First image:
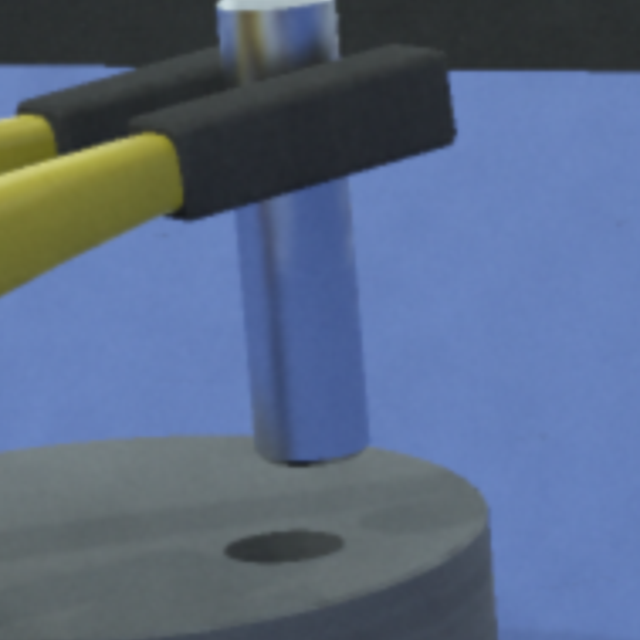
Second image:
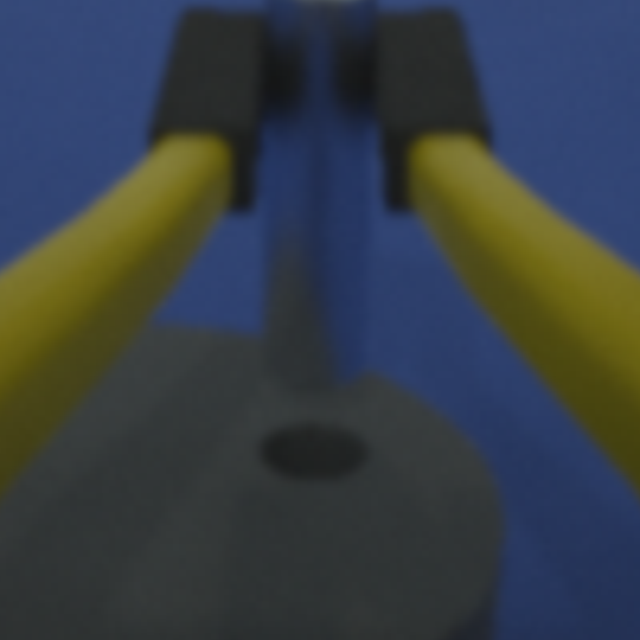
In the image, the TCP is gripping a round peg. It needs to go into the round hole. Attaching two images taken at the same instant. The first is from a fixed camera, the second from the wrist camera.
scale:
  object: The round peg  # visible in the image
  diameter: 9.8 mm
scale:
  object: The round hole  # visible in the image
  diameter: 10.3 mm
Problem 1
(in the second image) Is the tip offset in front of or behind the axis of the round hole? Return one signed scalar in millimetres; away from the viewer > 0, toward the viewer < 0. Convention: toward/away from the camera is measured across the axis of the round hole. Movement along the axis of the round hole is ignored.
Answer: 4

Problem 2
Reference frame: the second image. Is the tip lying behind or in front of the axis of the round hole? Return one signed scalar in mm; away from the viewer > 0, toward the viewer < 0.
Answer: 4

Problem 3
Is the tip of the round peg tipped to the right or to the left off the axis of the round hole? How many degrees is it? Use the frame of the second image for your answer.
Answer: 0.0°
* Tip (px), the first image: [313, 454]
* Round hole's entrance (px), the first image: [284, 546]
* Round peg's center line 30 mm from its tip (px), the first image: [284, 112]
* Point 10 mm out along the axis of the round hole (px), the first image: [274, 434]
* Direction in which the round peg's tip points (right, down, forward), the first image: [0.13, 0.97, 0.22]
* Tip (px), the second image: [312, 368]
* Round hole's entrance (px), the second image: [313, 451]
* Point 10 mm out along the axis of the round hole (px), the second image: [315, 366]
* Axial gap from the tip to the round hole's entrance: 7 mm
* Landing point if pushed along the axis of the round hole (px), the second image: [311, 430]
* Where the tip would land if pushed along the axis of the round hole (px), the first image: [320, 537]

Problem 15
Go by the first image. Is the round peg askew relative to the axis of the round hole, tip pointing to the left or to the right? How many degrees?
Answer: 0.0°

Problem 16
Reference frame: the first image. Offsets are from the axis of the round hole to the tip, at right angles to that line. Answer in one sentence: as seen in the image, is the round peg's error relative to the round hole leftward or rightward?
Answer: Its error is rightward.
